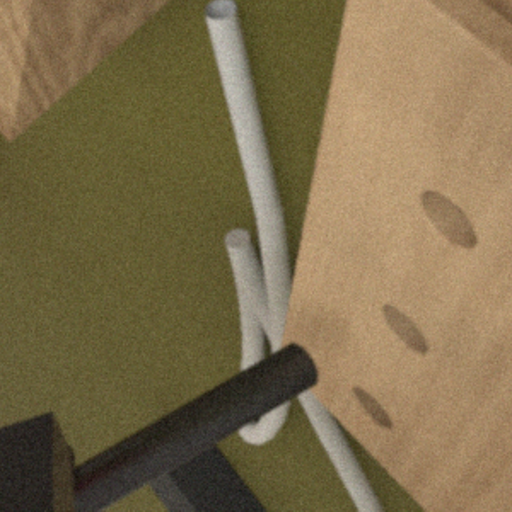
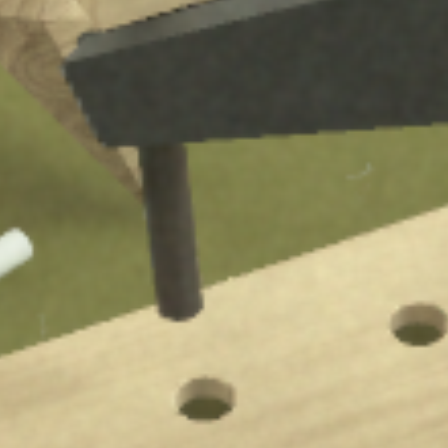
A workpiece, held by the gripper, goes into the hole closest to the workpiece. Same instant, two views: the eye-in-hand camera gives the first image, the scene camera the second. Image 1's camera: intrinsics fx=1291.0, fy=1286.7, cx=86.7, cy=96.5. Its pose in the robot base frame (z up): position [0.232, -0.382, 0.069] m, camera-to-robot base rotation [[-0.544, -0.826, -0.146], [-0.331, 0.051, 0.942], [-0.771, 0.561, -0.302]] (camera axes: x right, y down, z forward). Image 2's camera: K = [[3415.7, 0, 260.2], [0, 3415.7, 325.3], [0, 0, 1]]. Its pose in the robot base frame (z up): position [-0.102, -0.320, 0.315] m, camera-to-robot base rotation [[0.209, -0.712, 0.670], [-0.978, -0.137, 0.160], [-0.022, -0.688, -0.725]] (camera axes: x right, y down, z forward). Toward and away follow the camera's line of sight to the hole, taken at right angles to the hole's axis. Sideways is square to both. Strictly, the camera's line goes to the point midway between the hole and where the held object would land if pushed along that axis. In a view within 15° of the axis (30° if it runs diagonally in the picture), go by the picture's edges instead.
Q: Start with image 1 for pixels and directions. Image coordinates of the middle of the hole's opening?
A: (403, 330)
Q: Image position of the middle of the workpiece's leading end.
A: (307, 361)
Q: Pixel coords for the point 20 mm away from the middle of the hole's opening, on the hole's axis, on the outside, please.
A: (281, 437)
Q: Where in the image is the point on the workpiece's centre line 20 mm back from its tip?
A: (162, 445)
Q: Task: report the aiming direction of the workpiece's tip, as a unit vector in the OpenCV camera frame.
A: [0.87, -0.44, 0.23]
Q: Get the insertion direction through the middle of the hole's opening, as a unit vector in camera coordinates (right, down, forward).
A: [0.77, -0.56, 0.30]
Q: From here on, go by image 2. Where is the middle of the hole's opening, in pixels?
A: (204, 397)
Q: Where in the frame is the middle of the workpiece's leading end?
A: (180, 310)
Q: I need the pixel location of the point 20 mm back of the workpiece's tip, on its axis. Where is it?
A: (164, 172)
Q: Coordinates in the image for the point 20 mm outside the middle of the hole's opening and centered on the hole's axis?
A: (198, 282)
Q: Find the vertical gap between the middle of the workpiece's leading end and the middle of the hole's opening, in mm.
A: 11.1
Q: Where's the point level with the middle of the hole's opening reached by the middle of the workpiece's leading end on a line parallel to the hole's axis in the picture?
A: (184, 373)
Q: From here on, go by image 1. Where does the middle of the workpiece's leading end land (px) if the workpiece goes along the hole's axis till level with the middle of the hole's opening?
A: (373, 304)
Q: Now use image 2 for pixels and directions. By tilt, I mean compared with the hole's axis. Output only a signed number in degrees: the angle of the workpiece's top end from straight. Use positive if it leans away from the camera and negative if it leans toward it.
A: 10
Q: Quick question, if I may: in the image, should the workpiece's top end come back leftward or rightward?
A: It should come back 3° rightward.
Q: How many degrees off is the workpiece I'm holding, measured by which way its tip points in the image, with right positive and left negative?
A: 3°
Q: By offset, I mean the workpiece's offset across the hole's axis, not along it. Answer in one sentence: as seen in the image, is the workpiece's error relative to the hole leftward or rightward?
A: Its error is leftward.
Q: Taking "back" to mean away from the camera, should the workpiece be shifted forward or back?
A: forward
